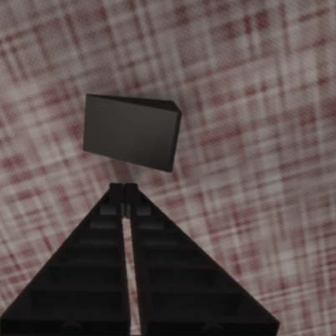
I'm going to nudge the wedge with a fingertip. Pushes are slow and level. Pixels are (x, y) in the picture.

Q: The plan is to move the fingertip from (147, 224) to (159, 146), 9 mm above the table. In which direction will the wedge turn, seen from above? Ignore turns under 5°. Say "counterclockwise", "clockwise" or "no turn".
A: counterclockwise
